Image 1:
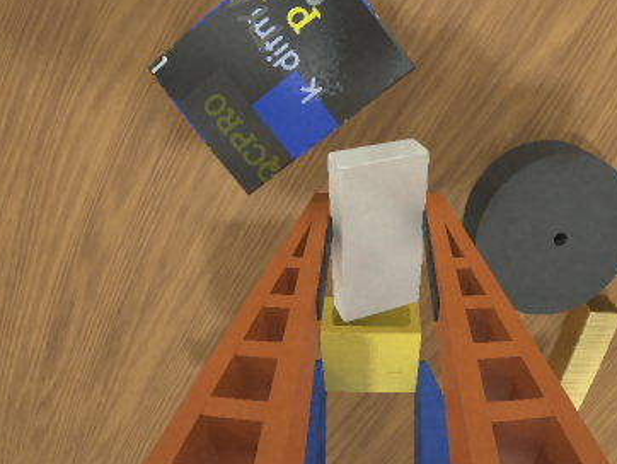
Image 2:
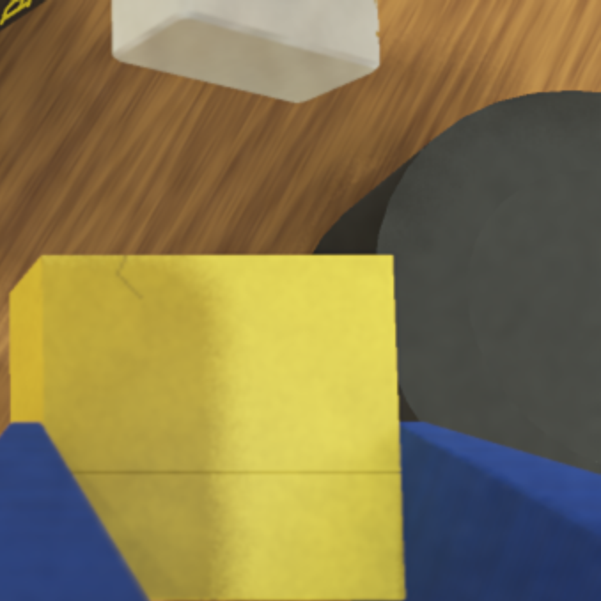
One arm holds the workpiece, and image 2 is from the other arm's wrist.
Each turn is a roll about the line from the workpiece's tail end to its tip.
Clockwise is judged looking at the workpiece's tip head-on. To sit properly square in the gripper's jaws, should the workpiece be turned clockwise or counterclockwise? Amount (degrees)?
25° counterclockwise

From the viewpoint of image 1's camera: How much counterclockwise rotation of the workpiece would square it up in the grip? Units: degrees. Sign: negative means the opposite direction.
-25

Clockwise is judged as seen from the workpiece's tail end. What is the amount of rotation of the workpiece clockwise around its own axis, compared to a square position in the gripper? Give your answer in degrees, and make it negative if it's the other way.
-25

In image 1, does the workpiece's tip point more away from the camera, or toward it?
away

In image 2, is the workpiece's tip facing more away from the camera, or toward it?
toward

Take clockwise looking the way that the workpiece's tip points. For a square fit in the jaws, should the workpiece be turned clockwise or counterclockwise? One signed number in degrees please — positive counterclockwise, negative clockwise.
-25
